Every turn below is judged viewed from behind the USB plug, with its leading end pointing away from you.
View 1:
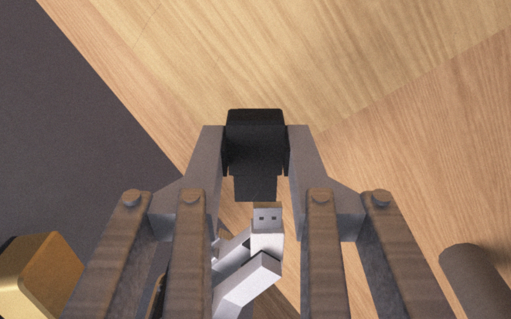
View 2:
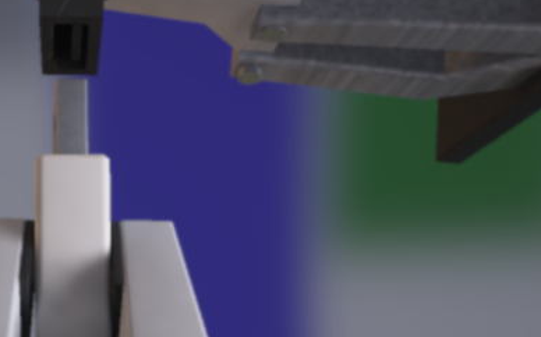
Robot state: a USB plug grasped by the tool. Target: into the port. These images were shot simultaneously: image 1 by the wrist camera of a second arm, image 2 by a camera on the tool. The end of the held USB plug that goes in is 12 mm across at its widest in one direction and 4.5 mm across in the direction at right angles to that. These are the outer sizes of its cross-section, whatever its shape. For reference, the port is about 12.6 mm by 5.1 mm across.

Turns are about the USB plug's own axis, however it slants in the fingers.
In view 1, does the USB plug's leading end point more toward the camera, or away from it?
Toward
